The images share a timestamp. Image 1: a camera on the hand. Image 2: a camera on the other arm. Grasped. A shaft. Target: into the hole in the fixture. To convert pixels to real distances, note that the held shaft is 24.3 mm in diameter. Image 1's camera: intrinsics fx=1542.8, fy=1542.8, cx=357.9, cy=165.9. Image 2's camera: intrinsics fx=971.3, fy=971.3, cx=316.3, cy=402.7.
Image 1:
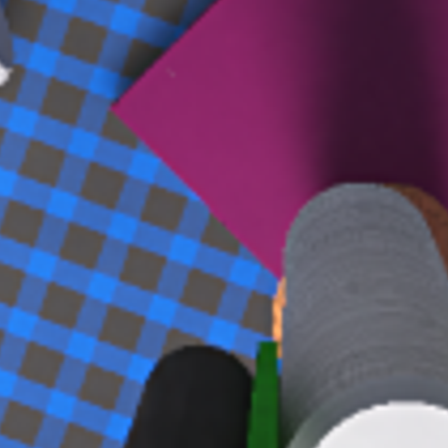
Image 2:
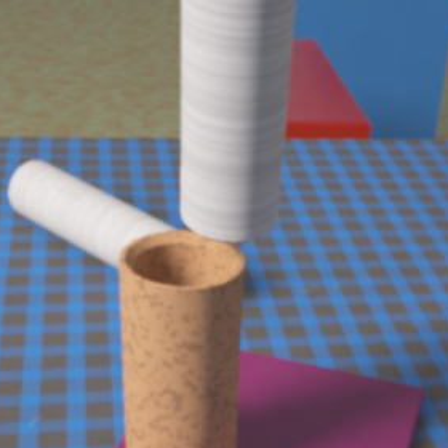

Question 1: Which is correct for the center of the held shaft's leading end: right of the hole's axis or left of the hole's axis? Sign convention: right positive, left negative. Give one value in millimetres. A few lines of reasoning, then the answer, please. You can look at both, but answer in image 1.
Tip at (358, 253), hole at (363, 322)
Gap along the axis ≈ 8.2 mm
Pushed straight in, it lands at (362, 245)
Its miss has a component of 0.8 px left
Scale that way ≈ 5.91 px/mm
Offset = 0.8 / 5.91 = 0.1 mm
Answer: -0.1
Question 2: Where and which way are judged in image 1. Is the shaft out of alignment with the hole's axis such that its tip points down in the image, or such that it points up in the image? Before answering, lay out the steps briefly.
Tip at (358, 253)
50 mm back along its center line: (374, 338)
If it were straight, that would be at (326, 316)
The difference has a component of 22.3 px down in the image
At about 7.51 px/mm, that's 22.3 / 7.51 = 3.0 mm
Its back end leans asin(3.0 / 50) = 3° that way, so its tip points up in the image
Answer: Up
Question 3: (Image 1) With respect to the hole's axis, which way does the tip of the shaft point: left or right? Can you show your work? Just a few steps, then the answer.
Tip at (358, 253)
50 mm back along its center line: (374, 338)
If it were straight, that would be at (326, 316)
The difference has a component of 47.8 px right
At about 7.61 px/mm, that's 47.8 / 7.61 = 6.3 mm
Its back end leans asin(6.3 / 50) = 7° that way, so its tip points left
Answer: Left
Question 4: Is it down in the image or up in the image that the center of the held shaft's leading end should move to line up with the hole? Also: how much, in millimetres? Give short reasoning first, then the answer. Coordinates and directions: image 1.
Tip at (358, 253), hole at (363, 322)
Gap along the axis ≈ 8.2 mm
Pushed straight in, it lands at (362, 245)
Its miss has a component of 76.6 px up in the image
Scale that way ≈ 5.85 px/mm
Offset = 76.6 / 5.85 = 13.1 mm
Answer: Down, 13.1 mm
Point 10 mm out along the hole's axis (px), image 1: (358, 335)
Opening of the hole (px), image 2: (182, 258)
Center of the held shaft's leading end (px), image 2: (229, 220)
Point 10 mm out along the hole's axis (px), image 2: (182, 221)
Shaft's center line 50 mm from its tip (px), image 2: (238, 25)
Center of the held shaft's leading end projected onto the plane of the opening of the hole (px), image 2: (228, 249)
